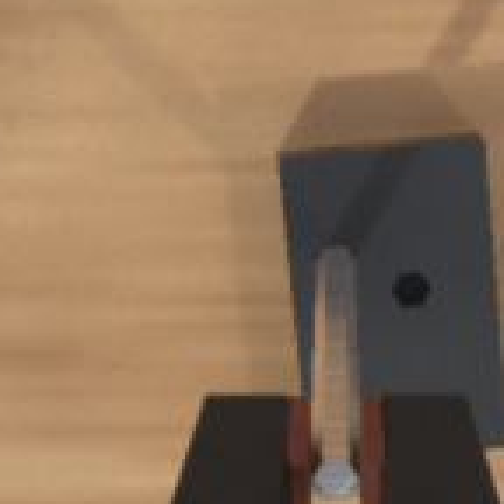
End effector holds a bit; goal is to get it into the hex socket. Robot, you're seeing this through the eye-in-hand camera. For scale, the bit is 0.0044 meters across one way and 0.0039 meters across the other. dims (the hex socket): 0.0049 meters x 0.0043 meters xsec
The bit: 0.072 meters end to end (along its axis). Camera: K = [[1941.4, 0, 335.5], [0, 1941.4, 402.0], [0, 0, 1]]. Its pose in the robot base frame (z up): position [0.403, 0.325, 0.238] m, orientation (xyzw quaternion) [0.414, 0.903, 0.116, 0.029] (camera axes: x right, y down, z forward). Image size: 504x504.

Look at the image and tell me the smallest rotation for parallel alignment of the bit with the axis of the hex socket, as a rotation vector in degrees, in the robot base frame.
[1, -5, 0]
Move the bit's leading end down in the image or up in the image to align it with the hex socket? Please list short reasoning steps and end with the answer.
Tip at (336, 262), hex socket at (411, 289)
Gap along the axis ≈ 1.7 mm
Pushed straight in, it lands at (335, 260)
Its miss has a component of 29.6 px up in the image
Scale that way ≈ 8.2 px/mm
Offset = 29.6 / 8.2 = 3.6 mm
Answer: down
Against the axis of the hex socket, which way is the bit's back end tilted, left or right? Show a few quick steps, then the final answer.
Tip at (336, 262)
50 mm back along its center line: (336, 394)
If it were straight, that would be at (359, 349)
The difference has a component of 23.3 px left
At about 10.56 px/mm, that's 23.3 / 10.56 = 2.2 mm
Its back end leans asin(2.2 / 50) = 3° that way, so its tip points right
Answer: left
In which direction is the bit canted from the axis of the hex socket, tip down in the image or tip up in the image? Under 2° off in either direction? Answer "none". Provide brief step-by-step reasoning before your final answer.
Tip at (336, 262)
50 mm back along its center line: (336, 394)
If it were straight, that would be at (359, 349)
The difference has a component of 45.6 px down in the image
At about 10.32 px/mm, that's 45.6 / 10.32 = 4.4 mm
Its back end leans asin(4.4 / 50) = 5° that way, so its tip points up in the image
Answer: up
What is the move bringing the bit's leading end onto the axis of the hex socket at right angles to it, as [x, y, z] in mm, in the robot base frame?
[-3.3, 9.3, 0.0]
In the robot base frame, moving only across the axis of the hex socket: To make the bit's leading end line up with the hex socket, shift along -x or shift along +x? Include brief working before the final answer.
Move right ≈ 9.2 mm, along [-0.66, 0.75, 0.00]
Move down in the image ≈ 3.6 mm, along [0.75, 0.66, 0.00]
x: 9.2 × -0.66 + 3.6 × 0.75 = -3.4 mm
Answer: -x
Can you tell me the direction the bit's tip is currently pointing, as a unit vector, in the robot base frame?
[-0.10, -0.02, -1.00]
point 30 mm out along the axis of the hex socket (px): (434, 339)
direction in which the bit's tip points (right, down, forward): [0.00, -0.32, 0.95]
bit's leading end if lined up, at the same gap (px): (412, 291)
